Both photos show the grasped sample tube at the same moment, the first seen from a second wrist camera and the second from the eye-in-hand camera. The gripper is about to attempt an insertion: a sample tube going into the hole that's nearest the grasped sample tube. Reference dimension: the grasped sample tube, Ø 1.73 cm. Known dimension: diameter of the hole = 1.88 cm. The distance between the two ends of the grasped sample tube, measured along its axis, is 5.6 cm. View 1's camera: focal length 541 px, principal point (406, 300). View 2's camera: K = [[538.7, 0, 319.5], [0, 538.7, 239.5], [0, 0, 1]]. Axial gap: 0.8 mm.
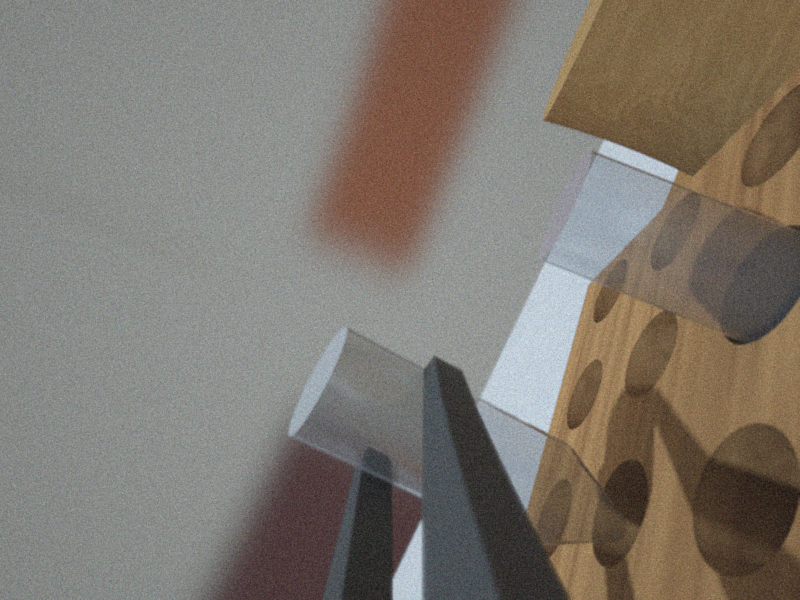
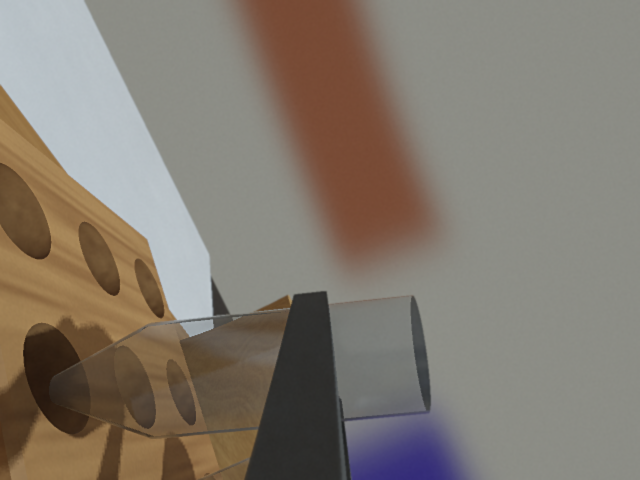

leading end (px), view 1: (617, 528)
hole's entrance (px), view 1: (618, 511)
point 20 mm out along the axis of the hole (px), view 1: (510, 465)
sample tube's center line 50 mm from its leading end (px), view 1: (353, 397)
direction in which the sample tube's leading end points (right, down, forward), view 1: [0.85, 0.47, 0.22]
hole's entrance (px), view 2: (59, 377)
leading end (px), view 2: (56, 389)
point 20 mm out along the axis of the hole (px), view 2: (175, 329)
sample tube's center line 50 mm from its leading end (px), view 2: (380, 356)
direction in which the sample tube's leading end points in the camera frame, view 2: [-0.99, 0.11, 0.05]
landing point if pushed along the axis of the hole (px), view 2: (51, 391)
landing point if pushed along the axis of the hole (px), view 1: (621, 530)
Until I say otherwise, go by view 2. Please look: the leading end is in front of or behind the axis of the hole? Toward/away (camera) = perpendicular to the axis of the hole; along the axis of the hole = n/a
in front
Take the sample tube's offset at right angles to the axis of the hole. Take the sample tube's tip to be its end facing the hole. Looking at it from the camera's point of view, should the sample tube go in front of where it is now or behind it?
behind
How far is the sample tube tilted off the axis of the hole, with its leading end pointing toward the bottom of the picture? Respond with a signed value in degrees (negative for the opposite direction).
-16
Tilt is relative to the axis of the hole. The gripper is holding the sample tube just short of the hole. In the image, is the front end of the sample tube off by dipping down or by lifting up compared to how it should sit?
up
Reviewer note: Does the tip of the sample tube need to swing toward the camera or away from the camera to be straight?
The tip needs to swing 5° toward the camera.
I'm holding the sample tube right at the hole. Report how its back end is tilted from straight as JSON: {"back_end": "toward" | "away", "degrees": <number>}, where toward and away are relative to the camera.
{"back_end": "toward", "degrees": 5}
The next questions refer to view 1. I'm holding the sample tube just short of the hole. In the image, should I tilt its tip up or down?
Up
